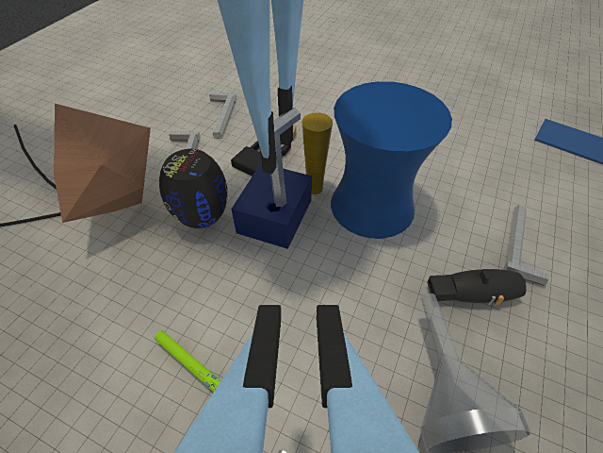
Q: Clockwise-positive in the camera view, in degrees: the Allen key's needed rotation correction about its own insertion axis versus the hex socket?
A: -20°
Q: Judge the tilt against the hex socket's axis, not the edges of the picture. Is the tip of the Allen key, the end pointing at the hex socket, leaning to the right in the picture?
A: Yes
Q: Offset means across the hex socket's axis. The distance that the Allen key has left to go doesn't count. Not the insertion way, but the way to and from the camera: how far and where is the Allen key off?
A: 2 mm too far from the camera
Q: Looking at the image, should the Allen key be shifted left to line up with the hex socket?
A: Yes
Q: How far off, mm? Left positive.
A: -5 mm
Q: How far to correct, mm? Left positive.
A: 5 mm
